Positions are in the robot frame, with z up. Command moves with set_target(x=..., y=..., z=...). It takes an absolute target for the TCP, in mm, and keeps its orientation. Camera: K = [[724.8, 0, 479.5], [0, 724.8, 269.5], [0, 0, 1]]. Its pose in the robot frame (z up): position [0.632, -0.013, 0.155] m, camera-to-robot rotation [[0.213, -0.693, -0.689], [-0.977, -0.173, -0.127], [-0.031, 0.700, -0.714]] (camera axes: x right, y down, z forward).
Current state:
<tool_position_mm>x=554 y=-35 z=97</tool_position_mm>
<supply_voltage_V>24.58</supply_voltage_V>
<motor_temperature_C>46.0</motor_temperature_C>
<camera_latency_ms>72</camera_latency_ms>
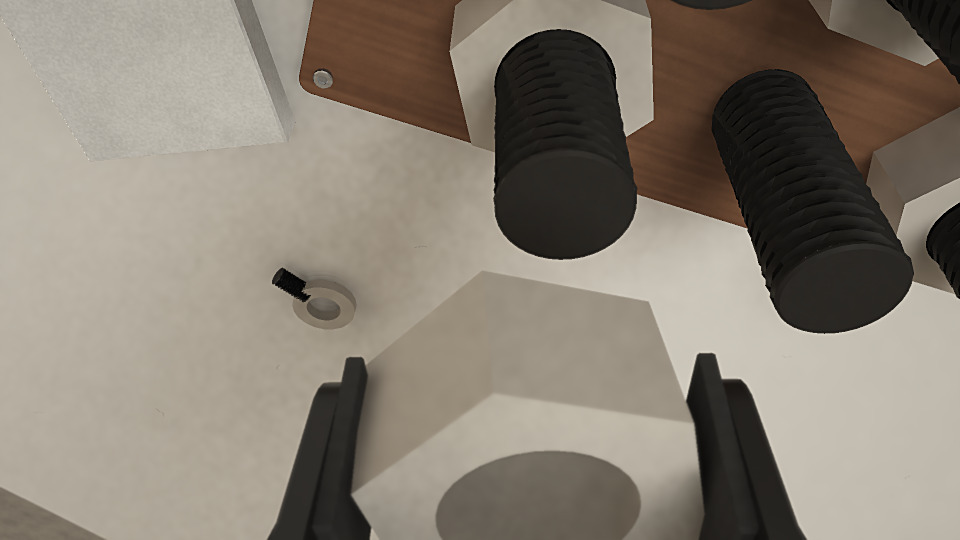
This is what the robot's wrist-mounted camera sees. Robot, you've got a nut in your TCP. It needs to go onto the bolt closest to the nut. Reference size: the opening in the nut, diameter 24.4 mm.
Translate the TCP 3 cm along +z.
set_target(x=554, y=-35, z=127)
